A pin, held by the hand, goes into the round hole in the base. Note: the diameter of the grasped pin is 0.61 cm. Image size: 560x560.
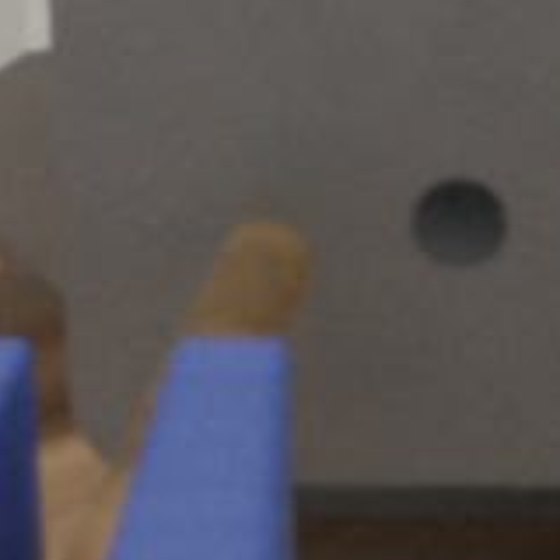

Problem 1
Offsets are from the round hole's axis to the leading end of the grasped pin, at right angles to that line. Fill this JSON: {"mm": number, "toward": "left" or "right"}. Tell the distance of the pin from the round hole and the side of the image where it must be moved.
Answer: {"mm": 12.1, "toward": "right"}
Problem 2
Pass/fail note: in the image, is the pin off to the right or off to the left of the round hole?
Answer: Off to the left
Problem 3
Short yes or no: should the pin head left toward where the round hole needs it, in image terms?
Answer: No
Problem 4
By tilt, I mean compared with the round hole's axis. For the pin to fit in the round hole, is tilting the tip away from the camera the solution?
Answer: Yes
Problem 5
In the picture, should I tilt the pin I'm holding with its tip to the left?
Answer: Yes
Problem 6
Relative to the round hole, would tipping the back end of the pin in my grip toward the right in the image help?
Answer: Yes
